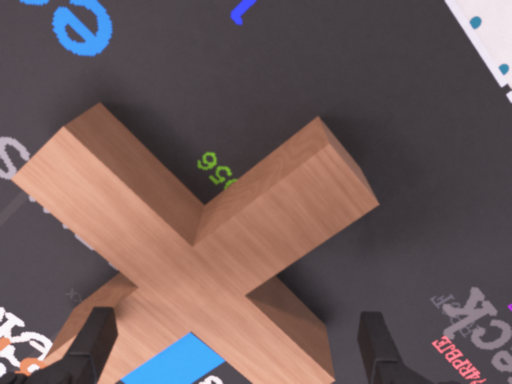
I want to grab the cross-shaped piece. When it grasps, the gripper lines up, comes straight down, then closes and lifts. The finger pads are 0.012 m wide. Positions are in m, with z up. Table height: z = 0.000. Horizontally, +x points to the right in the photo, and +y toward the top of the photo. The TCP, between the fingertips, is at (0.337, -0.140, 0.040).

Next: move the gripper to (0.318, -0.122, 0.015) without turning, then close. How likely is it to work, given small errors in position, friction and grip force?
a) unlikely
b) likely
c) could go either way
b

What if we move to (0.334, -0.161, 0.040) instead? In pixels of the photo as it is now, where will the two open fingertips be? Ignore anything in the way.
(117, 360) and (346, 365)

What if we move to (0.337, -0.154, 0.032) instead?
(127, 334) and (351, 338)

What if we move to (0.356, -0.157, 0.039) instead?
(169, 353) and (400, 358)

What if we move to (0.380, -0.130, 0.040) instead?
(228, 303) and (479, 307)

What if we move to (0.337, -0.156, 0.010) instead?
(142, 303) and (342, 306)

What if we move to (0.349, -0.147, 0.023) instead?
(159, 306) and (378, 310)
